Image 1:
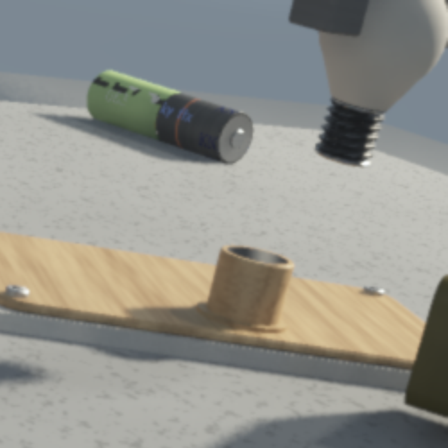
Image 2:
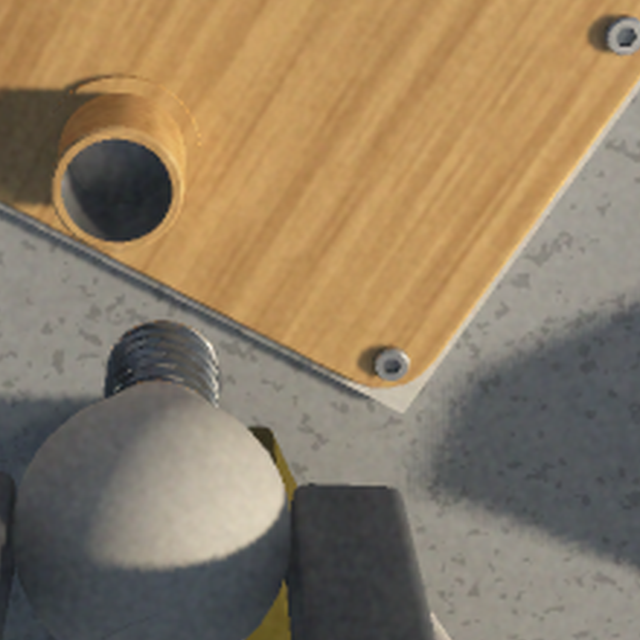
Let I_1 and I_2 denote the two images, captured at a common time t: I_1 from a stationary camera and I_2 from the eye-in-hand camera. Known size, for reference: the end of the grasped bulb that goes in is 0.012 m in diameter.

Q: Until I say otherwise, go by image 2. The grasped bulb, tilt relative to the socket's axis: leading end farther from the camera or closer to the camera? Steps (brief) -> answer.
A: If it were straight, the grasped bulb would be seen about 29° from end-on
It's seen about 33° from end-on
Its tail end leans 33 - 29 = 4° farther from the camera, so its leading end points closer to the camera
So: closer
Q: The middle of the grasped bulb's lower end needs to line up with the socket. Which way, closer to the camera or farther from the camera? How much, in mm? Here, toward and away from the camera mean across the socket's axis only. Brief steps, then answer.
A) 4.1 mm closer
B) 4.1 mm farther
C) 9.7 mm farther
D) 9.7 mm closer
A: Image 2: leading end at [163, 365], socket at [116, 191]
Image 1: leading end at [341, 158], socket at [257, 255]
Let g be the gap along the axis, d the offset away from image 2's camera, and s the offset to the right in image 2
s ≈ 6.7 mm
In image 2 it looks 17.5 mm out along the axis: 0.37 g + 0.93 d - 0.05 s = 17.5
In image 1 it looks 22.9 mm out along the axis: 0.98 g - 0.14 d + 0.14 s = 22.9
Solving: g = 23.8 mm, d = 9.7 mm
So: D
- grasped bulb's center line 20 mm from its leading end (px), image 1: [372, 62]
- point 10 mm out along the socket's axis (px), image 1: [269, 209]
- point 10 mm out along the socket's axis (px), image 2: [112, 224]
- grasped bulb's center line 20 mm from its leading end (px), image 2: [155, 483]
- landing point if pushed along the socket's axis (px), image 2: [167, 269]
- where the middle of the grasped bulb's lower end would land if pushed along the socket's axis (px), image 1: [311, 269]
